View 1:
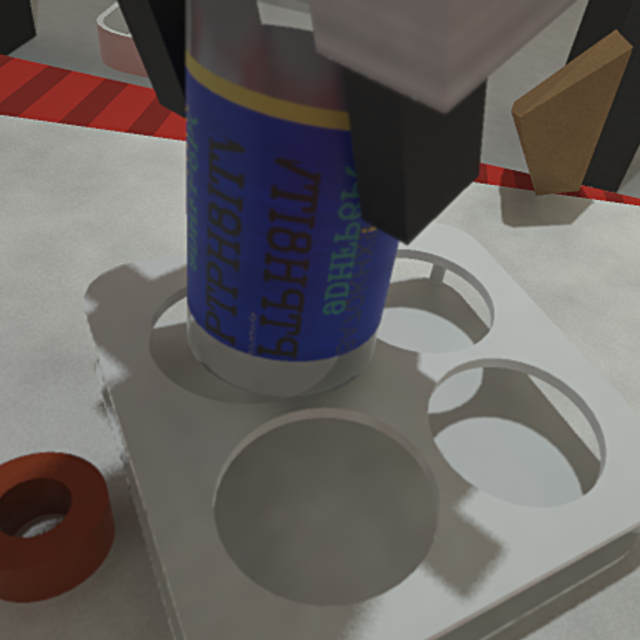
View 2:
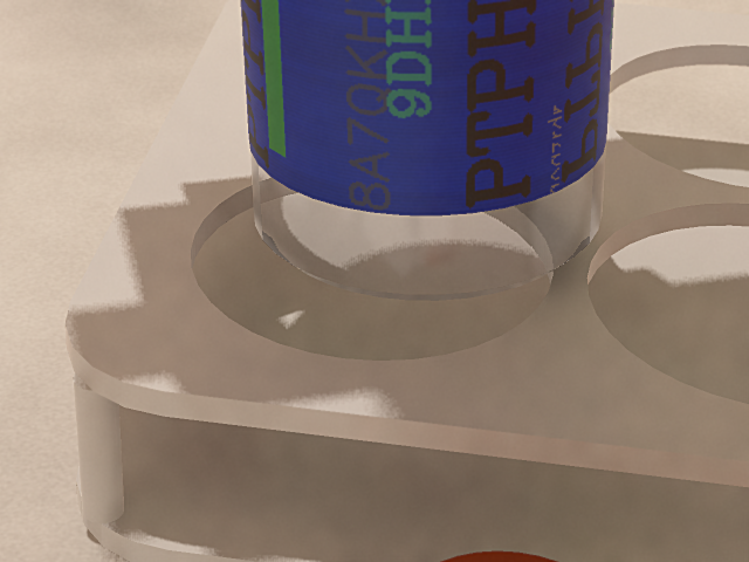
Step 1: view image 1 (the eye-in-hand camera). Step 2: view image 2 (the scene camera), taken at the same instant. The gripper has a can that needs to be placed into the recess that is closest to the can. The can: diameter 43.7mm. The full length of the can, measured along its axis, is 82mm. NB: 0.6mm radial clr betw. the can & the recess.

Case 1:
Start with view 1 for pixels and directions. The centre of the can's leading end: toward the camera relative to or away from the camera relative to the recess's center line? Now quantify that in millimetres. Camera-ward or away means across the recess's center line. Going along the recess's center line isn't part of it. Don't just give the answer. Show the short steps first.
View 1: leading end at (284, 338), recess at (248, 332)
View 2: leading end at (427, 220), recess at (372, 253)
Let g be the gap along the axis, d the offset away from view 1's camera, and s the offset to the right in view 1
s ≈ 8.4 mm
In view 1 it looks -1.1 mm out along the axis: 0.72 g + 0.7 d - 0.03 s = -1.1
In view 2 it looks 6.7 mm across the axis (right is positive): -0.87 d + 0.49 s = 6.7
Solving: g = 1.7 mm, d = -3.0 mm
Answer: 3.0 mm toward

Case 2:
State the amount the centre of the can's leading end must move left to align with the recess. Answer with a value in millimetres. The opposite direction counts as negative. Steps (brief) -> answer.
Leading end at (284, 338), recess at (248, 332)
Gap along the axis ≈ 1.7 mm
Pushed straight in, it lands at (283, 343)
Its miss has a component of 35.5 px right
Scale that way ≈ 4.25 px/mm
Offset = 35.5 / 4.25 = 8.4 mm
Answer: 8.4

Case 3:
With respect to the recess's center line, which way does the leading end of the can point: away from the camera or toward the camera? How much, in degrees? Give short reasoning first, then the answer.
Leading end at (284, 338)
50 mm back along its center line: (306, 144)
If it were straight, that would be at (302, 152)
The difference has a component of 9.9 px away from the camera
At about 2.52 px/mm, that's 9.9 / 2.52 = 3.9 mm
Its rear end leans asin(3.9 / 50) = 4° that way, so its leading end points toward the camera
Answer: 4° toward

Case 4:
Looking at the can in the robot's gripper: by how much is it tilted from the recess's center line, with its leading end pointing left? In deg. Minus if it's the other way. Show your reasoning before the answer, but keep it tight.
Leading end at (284, 338)
50 mm back along its center line: (306, 144)
If it were straight, that would be at (302, 152)
The difference has a component of 4.7 px right
At about 5.33 px/mm, that's 4.7 / 5.33 = 0.9 mm
Its rear end leans asin(0.9 / 50) = 1° that way, so its leading end points left
Answer: 1

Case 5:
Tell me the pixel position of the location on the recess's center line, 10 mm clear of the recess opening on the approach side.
(250, 302)

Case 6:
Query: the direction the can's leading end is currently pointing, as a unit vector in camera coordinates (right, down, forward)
[-0.24, 0.77, 0.59]

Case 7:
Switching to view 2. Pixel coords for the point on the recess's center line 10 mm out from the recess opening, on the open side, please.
(375, 184)

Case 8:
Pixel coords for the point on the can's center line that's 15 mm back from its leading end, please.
(427, 111)

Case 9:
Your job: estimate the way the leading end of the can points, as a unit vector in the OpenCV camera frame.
[0.02, 0.86, 0.50]

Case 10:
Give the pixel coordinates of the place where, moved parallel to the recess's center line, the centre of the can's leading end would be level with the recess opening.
(426, 231)

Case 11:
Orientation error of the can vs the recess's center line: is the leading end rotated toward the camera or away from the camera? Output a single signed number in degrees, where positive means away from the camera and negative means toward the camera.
-3
